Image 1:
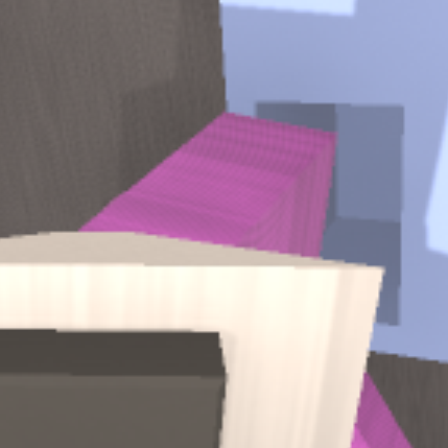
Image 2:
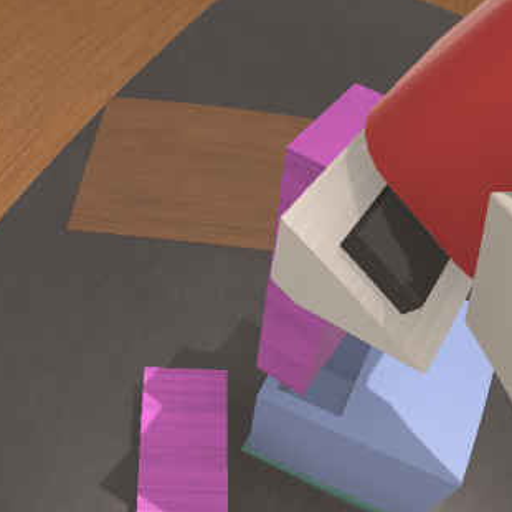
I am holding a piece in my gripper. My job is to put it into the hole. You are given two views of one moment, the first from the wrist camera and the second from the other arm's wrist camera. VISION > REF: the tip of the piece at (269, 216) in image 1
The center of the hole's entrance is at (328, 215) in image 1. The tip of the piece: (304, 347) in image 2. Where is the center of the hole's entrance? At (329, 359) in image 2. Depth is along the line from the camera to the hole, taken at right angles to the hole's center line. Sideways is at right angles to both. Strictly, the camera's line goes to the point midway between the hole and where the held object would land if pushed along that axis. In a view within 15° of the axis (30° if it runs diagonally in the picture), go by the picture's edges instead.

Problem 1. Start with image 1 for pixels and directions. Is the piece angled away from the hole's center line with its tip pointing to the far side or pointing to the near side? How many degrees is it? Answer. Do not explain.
0.0°
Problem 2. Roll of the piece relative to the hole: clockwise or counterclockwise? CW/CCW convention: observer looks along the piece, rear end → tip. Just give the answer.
clockwise
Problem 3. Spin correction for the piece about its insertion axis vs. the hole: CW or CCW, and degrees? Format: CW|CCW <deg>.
CCW 8.8
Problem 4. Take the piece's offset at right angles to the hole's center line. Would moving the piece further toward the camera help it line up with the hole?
Yes
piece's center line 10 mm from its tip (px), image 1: (247, 239)
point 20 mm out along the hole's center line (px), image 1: (287, 266)
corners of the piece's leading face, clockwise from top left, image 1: (224, 111), (337, 133), (310, 314), (210, 286)
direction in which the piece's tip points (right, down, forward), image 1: [0.50, -0.47, 0.73]
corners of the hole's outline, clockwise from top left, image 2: (319, 307), (376, 332), (340, 417), (277, 388)
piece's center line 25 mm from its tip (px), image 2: (315, 308)
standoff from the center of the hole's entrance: 1.4 mm
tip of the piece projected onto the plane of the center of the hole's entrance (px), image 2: (304, 349)
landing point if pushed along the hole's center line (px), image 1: (271, 213)
